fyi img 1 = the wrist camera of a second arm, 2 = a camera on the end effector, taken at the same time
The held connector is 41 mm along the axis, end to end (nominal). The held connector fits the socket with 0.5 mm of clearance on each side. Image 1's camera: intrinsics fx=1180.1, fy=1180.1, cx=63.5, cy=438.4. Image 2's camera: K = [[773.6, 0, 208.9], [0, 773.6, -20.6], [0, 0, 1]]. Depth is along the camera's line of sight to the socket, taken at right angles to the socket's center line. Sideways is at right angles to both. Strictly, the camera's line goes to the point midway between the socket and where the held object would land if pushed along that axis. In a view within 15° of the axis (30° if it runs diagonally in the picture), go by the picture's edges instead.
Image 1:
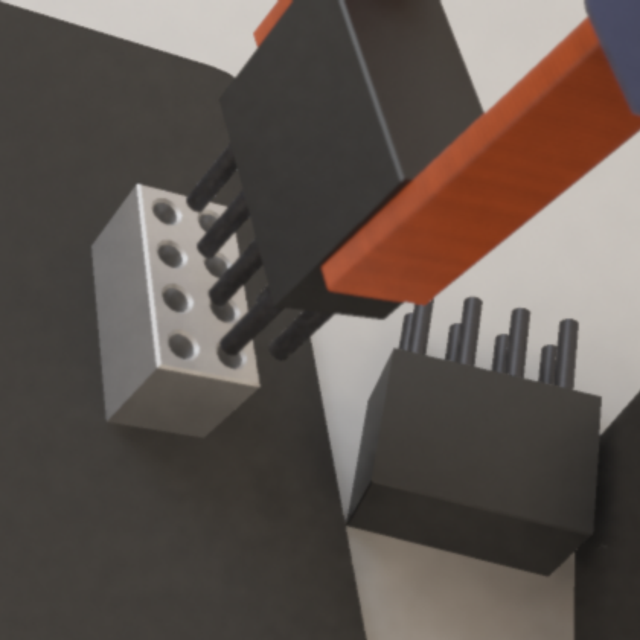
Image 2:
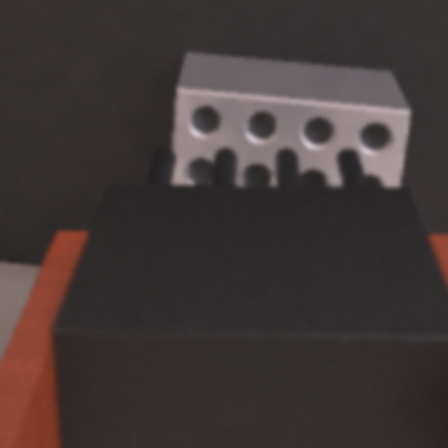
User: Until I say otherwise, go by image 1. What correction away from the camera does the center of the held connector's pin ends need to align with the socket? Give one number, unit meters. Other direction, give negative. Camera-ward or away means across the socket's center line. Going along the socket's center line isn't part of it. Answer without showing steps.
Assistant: +0.003
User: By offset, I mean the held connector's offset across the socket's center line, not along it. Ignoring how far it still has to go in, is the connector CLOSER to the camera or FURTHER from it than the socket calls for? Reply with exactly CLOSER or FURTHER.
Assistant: CLOSER
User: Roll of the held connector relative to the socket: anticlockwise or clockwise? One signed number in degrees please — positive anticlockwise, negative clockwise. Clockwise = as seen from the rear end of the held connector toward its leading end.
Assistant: +6
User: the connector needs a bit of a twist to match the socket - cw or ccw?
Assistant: cw
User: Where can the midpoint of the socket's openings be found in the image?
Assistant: (198, 281)
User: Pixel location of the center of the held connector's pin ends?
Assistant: (235, 275)
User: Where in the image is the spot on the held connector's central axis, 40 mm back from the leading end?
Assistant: (416, 80)
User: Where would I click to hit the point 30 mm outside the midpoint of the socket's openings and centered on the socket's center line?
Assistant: (313, 151)
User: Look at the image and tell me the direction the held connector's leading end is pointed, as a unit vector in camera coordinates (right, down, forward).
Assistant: [-0.40, 0.45, 0.80]
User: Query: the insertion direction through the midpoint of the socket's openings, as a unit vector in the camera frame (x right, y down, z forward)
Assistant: [-0.40, 0.45, 0.80]
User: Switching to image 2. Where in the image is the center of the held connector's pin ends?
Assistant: (256, 186)
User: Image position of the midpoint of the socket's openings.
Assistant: (287, 156)
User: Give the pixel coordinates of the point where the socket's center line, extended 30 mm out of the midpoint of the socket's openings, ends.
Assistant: (298, 281)
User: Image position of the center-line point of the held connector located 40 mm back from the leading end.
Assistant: (257, 418)
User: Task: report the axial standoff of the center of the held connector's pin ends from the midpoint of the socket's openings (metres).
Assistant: 0.008 m
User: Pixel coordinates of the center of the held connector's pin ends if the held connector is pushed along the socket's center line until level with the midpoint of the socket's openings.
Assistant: (256, 159)
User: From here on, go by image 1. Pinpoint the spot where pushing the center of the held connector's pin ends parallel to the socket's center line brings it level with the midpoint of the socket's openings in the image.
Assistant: (207, 306)
